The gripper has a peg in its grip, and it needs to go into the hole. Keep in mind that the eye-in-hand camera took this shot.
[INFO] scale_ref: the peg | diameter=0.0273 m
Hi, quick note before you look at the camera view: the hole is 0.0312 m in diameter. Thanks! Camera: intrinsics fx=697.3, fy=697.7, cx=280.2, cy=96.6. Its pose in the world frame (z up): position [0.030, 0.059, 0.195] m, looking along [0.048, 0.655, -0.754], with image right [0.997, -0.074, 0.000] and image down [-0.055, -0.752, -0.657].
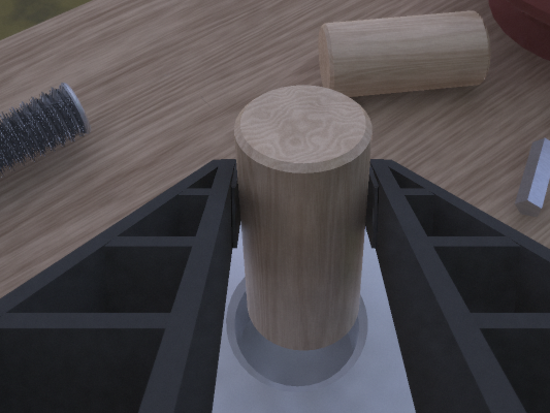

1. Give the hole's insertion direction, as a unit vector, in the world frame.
[0.00, 0.00, -1.00]
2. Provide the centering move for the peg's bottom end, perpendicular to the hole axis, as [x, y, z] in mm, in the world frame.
[-1.6, -1.6, 0.0]
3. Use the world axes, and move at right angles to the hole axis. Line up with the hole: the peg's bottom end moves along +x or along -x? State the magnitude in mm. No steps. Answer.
2 mm -x
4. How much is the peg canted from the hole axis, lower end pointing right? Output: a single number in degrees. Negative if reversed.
1.9
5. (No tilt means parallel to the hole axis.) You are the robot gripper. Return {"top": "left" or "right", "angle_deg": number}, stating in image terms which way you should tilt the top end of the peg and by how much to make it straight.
{"top": "right", "angle_deg": 1.9}
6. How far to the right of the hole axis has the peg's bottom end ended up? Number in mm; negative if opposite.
1
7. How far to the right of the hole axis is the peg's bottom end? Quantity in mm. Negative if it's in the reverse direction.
1
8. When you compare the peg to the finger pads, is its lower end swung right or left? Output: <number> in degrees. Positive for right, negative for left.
1.1
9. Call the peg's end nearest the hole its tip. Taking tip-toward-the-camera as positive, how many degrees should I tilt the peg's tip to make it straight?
-12.6 degrees
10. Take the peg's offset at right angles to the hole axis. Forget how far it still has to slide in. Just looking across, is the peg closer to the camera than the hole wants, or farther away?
farther away
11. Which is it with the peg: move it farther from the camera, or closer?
Move it closer to the camera, 2 mm.
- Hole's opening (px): [296, 319]
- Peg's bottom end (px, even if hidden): [303, 304]
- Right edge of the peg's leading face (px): [353, 306]
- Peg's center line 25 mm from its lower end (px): [303, 233]
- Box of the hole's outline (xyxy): [234, 262, 359, 383]
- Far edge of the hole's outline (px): [299, 262]
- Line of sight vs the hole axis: 23.4°
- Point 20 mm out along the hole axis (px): [298, 282]
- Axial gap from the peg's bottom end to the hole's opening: 5 mm
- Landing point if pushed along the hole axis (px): [302, 312]
